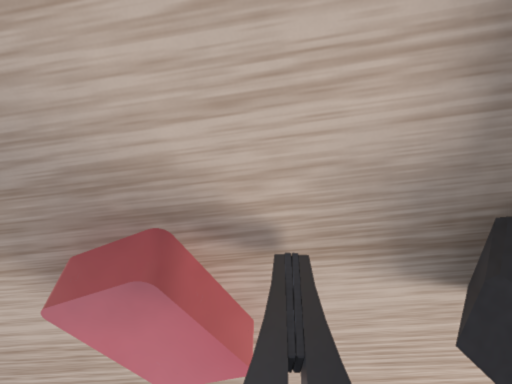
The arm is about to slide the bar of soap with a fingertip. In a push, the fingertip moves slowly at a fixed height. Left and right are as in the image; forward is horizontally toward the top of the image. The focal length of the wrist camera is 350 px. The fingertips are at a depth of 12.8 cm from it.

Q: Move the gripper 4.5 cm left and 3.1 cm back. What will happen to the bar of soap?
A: It slides along with almost no turn.
